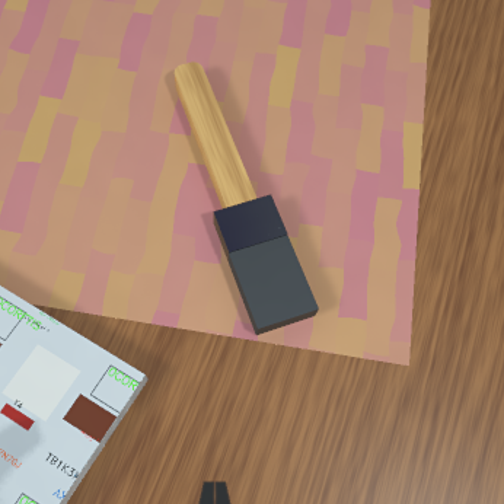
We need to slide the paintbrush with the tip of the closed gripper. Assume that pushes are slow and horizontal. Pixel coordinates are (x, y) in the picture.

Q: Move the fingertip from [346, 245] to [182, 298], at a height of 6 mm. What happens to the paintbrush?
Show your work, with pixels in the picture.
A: In the picture, it goes mostly left.
The center of mass is at [239, 203].
The push's line passes below the center of mass.
Pushing left, below the center of mass, turns it clockwise.
Answer: It slides, and turns clockwise by about 40° (seen from above).
